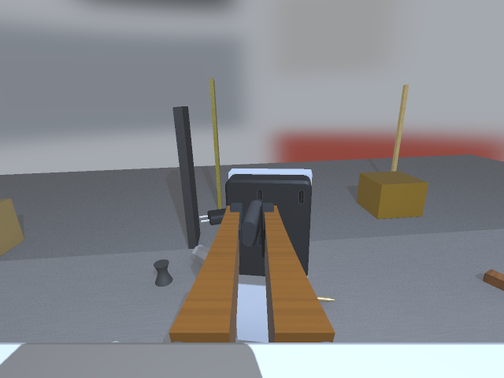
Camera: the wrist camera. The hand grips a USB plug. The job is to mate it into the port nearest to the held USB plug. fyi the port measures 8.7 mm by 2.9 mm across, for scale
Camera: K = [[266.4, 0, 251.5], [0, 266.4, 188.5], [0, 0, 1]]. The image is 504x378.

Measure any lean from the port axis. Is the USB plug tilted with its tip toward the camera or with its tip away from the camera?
It's tilted 8° with its tip toward the camera.
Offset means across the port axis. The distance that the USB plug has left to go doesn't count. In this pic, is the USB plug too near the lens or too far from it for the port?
Too near
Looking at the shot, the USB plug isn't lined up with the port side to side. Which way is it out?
Right
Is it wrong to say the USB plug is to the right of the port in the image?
No
